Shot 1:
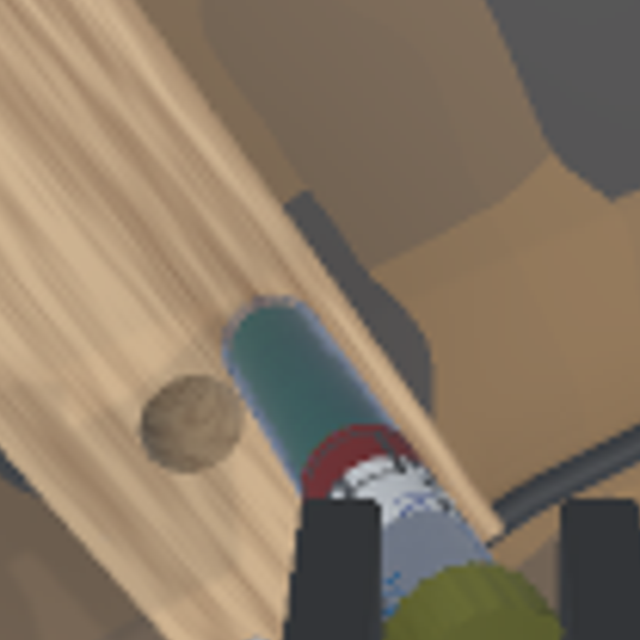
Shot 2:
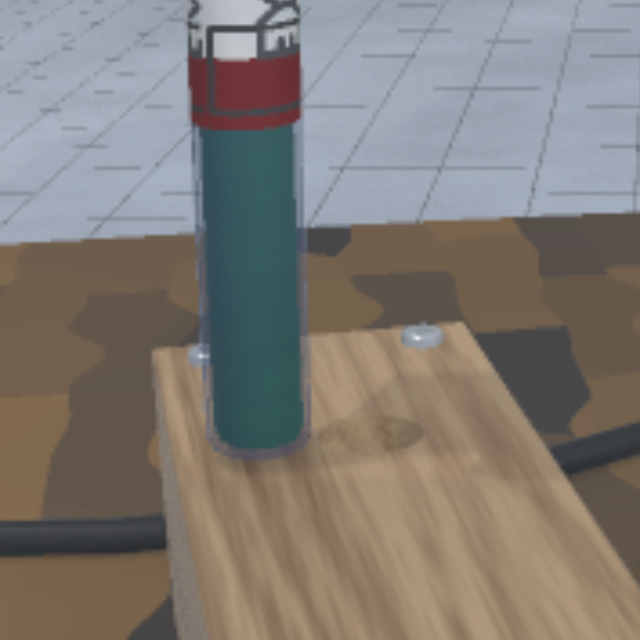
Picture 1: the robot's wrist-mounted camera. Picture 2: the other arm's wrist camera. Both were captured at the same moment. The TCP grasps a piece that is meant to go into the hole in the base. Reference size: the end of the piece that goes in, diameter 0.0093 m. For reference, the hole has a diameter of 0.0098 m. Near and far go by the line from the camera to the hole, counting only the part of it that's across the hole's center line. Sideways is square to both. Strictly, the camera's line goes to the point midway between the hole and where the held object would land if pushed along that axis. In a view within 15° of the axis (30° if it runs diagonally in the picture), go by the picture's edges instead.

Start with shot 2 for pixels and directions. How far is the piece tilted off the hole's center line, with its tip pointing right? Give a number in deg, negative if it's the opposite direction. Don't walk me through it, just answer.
-1
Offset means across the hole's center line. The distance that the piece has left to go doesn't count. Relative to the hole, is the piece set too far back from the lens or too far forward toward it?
Too far forward toward the lens, 4.2 mm.
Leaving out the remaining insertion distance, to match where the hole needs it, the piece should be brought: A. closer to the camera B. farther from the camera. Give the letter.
B
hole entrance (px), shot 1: (192, 424)
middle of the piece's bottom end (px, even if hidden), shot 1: (269, 339)
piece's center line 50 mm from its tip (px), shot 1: (447, 613)
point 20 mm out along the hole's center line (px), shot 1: (245, 524)
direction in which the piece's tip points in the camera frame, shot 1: [-0.32, -0.50, 0.80]
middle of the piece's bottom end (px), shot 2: (259, 442)
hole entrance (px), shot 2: (369, 434)
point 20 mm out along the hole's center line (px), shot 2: (361, 220)
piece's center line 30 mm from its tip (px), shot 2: (245, 107)
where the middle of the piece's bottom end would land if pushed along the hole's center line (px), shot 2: (260, 457)
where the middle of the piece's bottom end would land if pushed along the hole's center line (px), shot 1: (265, 333)
